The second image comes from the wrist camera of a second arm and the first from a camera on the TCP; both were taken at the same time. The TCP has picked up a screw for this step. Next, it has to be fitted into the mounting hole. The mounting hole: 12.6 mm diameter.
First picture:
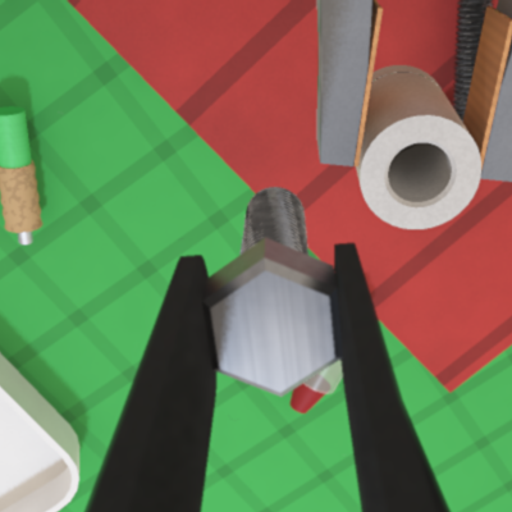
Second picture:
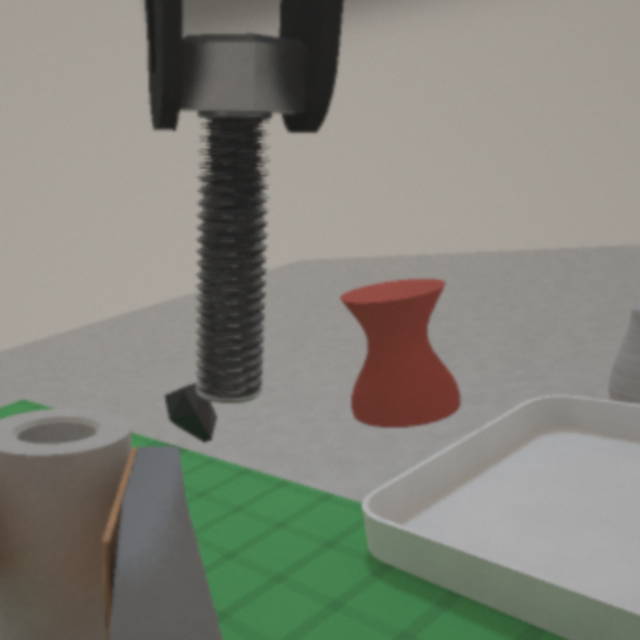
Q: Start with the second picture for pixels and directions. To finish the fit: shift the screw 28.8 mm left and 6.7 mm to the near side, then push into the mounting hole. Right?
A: No. Swing the screw's rear end 6.1° to the far side, pivoting on its tip. Then make that move, and push it straight in.
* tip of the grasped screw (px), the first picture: [274, 214]
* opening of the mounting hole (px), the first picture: [420, 174]
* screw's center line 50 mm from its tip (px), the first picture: [273, 317]
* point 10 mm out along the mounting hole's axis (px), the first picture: [428, 193]
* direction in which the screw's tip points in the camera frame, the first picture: [0.03, -0.40, 0.92]
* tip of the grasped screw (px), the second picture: [228, 392]
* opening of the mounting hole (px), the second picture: [57, 429]
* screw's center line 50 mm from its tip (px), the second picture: [235, 81]
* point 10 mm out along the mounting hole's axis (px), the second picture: [53, 369]
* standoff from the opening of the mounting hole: 3.7 mm
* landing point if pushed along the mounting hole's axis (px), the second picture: [228, 412]
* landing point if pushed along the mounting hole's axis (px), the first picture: [274, 207]
